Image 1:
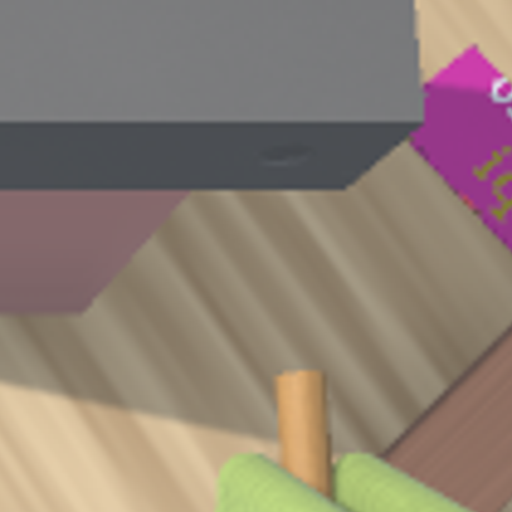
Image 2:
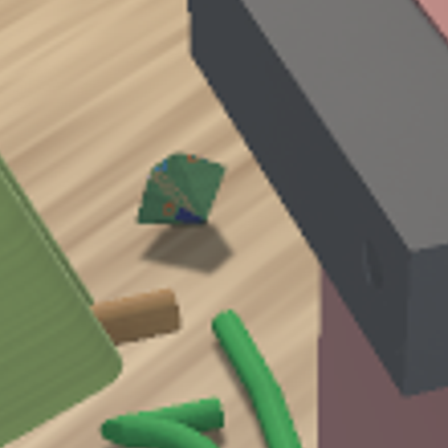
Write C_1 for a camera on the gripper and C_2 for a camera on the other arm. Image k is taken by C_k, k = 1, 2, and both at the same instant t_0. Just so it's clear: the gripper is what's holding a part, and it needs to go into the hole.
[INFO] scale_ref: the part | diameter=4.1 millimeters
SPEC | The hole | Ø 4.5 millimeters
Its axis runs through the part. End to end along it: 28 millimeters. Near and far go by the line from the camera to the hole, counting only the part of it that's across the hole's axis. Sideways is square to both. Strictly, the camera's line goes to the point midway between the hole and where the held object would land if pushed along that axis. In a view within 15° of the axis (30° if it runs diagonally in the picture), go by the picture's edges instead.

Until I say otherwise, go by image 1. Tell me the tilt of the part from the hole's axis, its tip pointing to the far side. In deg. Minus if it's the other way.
0
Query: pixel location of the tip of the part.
[300, 376]
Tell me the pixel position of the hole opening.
[285, 155]
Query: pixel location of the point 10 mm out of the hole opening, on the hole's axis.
[293, 264]
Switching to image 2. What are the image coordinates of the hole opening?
[371, 265]
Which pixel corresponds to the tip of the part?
[174, 309]
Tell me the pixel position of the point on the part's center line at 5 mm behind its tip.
[122, 321]
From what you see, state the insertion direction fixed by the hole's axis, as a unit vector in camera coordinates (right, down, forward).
[0.93, -0.25, 0.25]
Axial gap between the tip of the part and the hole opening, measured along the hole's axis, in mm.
19.9 mm
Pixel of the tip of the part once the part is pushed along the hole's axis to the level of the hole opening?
[371, 265]
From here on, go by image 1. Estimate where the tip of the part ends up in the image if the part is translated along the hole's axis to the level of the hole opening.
[285, 155]
